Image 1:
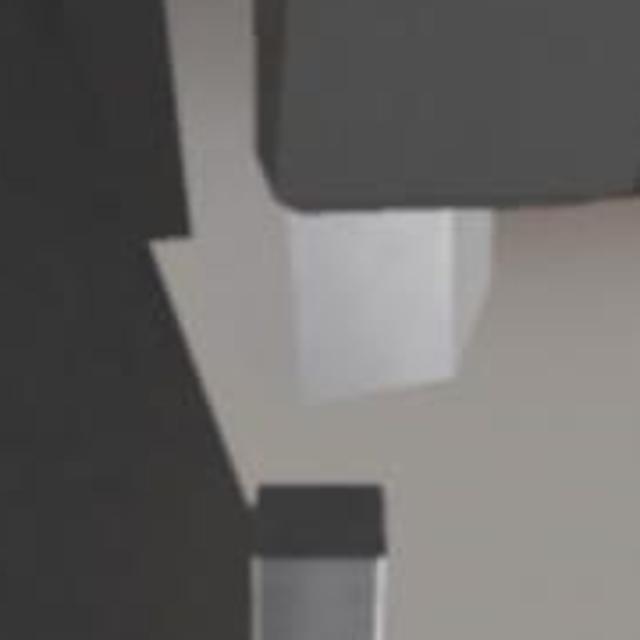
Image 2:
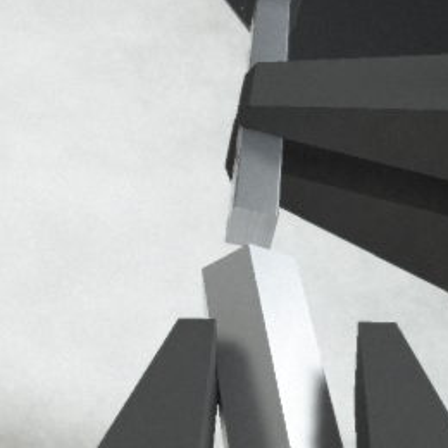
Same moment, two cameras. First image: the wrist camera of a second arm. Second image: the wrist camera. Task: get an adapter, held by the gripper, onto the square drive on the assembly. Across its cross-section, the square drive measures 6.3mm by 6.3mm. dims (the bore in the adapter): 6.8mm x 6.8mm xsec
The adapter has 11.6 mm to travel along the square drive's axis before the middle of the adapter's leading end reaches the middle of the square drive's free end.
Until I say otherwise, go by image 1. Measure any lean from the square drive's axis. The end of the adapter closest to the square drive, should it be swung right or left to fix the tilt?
It should be swung left.
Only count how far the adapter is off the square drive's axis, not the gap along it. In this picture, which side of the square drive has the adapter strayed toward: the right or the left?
It has strayed toward the right.
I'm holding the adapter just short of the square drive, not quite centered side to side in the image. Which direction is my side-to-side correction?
Leftward.
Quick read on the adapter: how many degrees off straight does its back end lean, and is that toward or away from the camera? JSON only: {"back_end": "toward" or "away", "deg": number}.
{"back_end": "toward", "deg": 12.8}
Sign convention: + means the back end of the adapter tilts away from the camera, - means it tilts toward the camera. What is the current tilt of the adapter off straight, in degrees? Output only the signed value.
-12.8
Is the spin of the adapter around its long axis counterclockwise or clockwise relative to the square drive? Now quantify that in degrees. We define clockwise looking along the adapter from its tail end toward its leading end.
counterclockwise, 11.7°
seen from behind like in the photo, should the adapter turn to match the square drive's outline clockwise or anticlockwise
clockwise
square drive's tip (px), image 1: (320, 520)
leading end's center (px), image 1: (349, 310)
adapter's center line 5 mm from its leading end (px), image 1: (344, 225)
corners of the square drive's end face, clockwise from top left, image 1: (255, 483), (384, 483), (387, 559), (252, 559)
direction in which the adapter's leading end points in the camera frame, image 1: [0.05, 0.74, 0.67]
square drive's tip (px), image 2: (251, 229)
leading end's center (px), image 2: (248, 280)
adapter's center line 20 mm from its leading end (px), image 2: (275, 417)
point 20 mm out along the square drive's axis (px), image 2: (241, 337)
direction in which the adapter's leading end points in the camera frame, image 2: [-0.17, -0.54, 0.82]
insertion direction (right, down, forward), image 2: [0.04, -0.47, 0.88]
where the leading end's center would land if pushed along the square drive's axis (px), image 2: (253, 221)
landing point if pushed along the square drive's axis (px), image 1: (347, 520)
